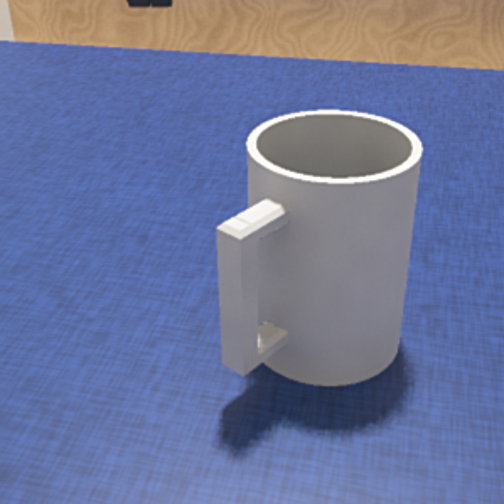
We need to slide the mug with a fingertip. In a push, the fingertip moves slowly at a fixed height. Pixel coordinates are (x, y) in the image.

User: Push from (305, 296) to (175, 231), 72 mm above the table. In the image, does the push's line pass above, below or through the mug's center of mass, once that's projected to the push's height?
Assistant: Below it

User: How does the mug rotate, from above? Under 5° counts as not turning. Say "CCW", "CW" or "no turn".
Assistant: CW
